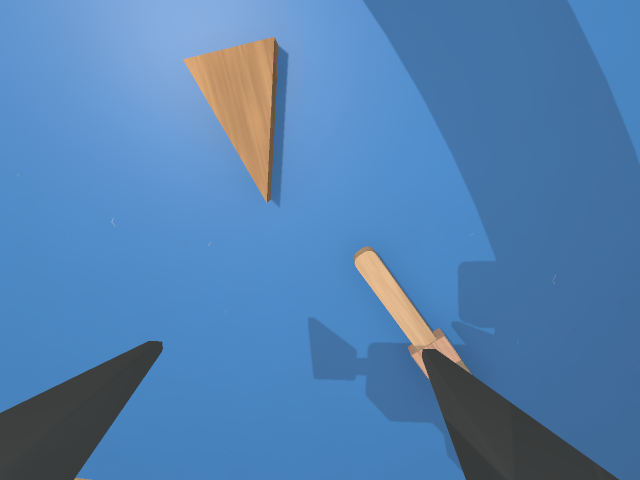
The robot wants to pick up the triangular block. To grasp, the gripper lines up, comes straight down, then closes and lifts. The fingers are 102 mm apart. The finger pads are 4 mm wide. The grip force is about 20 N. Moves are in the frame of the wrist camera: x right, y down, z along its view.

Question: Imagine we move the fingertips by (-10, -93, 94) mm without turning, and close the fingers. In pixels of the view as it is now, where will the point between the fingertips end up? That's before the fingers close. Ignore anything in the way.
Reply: (288, 164)

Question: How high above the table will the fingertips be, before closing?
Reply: 24 mm

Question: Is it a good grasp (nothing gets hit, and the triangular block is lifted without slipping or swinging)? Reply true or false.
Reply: false
